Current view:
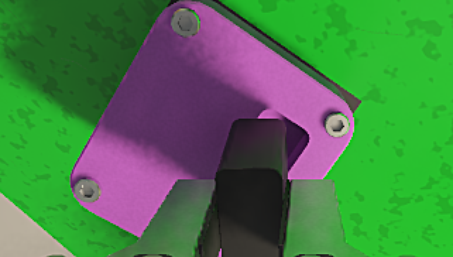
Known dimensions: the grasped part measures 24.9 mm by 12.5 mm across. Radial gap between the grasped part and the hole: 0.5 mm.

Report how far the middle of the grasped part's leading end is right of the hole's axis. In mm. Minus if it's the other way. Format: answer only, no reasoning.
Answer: 0

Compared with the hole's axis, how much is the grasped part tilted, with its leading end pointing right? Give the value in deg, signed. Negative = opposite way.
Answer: 3.5

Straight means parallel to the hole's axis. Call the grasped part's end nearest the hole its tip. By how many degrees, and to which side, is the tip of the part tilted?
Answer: 3.5° to the right

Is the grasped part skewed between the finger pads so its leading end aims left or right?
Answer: left

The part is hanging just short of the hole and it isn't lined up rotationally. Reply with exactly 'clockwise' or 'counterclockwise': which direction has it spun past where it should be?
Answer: counterclockwise

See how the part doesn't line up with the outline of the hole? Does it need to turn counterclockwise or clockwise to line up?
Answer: clockwise

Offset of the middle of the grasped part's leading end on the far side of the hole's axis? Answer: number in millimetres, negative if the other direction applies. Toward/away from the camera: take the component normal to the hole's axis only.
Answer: 0

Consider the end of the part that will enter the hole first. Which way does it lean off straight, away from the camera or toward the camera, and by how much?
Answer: Toward the camera, 4.2°

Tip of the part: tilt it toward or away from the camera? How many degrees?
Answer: Away, 4.2°
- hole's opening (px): (261,163)
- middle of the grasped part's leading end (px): (260,169)
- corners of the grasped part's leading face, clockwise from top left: (230,118), (286,118), (288,215), (237,215)
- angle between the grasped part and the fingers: 4.1°
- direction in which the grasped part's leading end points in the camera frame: [-0.04, -0.48, 0.88]
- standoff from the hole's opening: 4 mm
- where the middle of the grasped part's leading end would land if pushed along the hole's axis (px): (260,164)
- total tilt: 5.5°
